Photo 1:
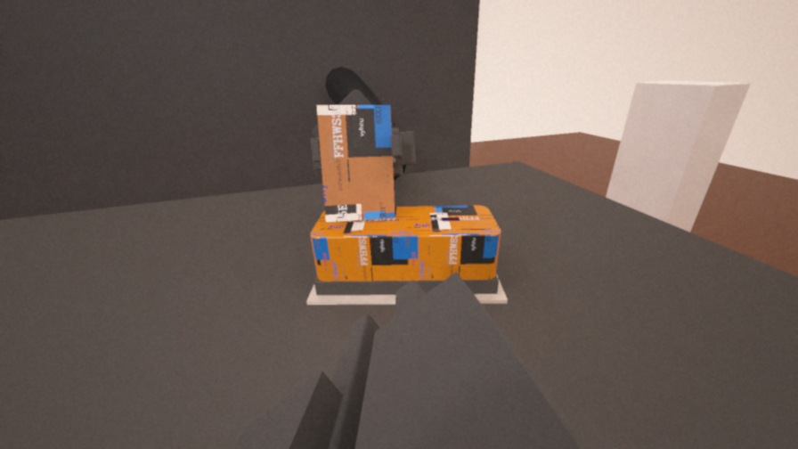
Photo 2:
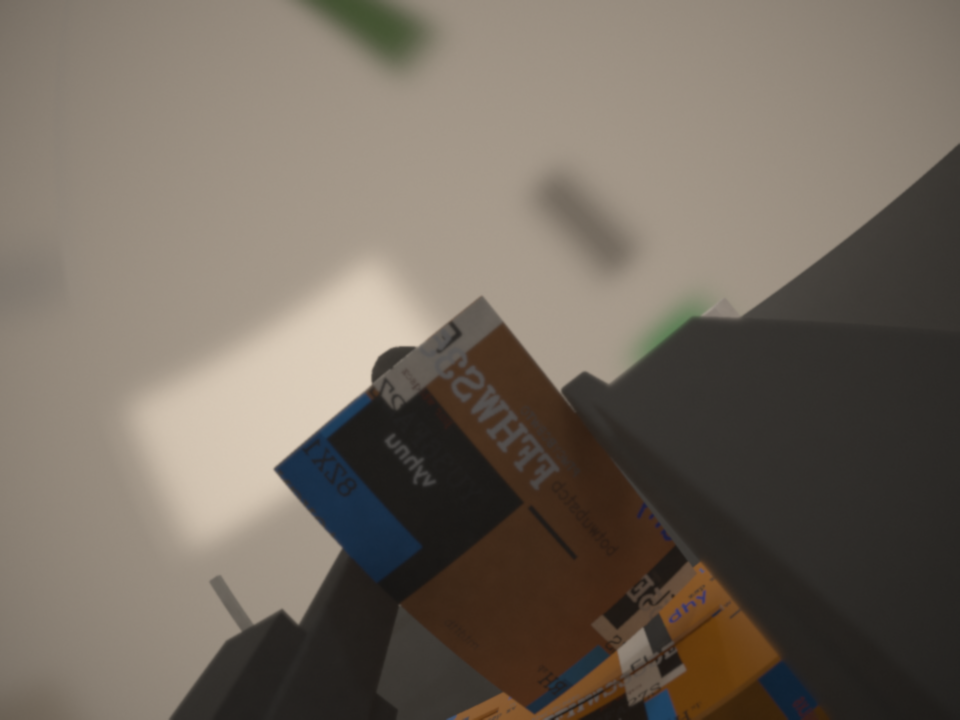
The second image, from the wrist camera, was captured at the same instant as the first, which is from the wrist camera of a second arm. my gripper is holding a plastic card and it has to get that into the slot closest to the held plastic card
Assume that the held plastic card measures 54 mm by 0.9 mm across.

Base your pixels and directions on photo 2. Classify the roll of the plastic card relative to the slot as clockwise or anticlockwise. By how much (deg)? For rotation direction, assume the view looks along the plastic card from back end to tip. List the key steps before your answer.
Across its tip, its midline runs from (538, 711) to (692, 577)
Matched to the slot, that would run from (534, 696) to (703, 587)
So it's rolled about 13° anticlockwise
So: 13 degrees anticlockwise
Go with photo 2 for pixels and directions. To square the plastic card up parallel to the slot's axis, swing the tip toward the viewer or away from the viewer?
toward
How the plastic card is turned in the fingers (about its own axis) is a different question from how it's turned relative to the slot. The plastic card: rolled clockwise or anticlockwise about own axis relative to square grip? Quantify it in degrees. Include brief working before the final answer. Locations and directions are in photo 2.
Across its tip, its midline runs from (538, 711) to (692, 577)
Square in the fingers, that would run from (534, 696) to (704, 587)
So it's rolled about 13° anticlockwise
So: 13 degrees anticlockwise
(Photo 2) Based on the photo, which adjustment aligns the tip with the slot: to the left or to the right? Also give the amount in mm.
3.6 mm left
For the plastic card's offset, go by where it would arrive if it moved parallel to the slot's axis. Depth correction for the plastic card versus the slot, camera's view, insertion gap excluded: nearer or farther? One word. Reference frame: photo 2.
nearer
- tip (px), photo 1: (361, 219)
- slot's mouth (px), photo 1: (364, 220)
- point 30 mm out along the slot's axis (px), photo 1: (361, 185)
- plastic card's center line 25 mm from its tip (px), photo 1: (359, 188)
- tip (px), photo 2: (618, 648)
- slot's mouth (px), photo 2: (623, 676)
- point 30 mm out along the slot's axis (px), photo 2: (549, 592)
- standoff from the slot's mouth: 4.0 mm
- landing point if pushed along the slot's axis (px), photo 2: (627, 657)
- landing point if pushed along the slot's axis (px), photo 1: (361, 224)
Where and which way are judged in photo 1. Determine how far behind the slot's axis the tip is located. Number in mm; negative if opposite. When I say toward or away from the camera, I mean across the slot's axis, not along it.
-6.5
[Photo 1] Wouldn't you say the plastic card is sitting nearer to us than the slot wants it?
Yes
